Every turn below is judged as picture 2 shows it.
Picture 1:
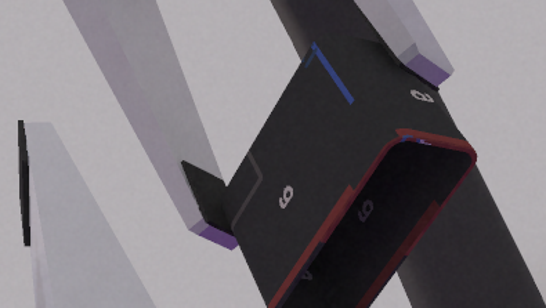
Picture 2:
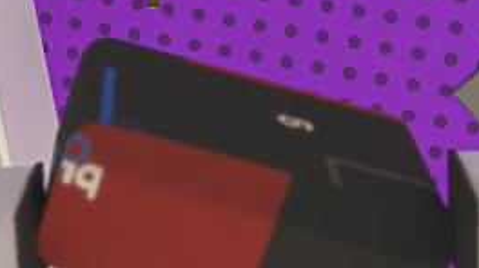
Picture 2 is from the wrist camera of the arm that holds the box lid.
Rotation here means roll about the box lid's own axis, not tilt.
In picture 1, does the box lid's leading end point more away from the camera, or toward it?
toward
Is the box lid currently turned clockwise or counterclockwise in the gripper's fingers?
clockwise
